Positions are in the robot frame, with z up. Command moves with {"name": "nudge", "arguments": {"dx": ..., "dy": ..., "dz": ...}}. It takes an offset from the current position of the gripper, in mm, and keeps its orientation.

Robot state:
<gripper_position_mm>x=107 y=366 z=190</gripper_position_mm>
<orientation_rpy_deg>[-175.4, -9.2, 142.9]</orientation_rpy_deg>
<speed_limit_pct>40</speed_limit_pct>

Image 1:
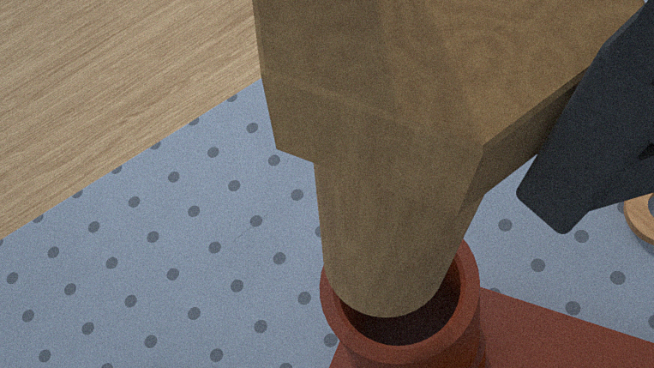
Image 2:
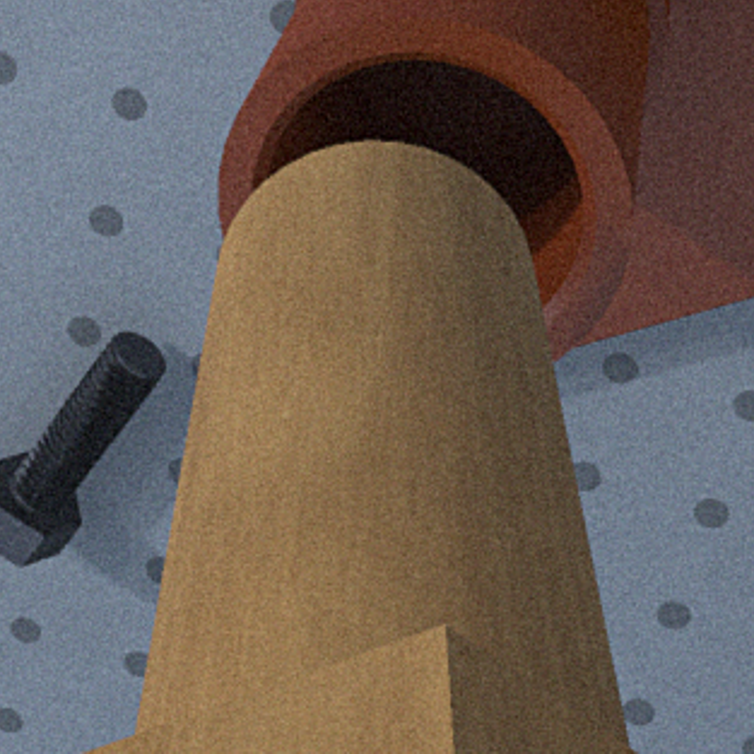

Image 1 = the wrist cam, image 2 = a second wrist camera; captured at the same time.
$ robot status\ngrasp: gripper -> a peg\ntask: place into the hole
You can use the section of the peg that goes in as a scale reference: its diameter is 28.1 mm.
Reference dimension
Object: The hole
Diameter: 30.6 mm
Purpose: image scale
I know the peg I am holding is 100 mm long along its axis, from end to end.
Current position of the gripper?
x=107 y=366 z=190
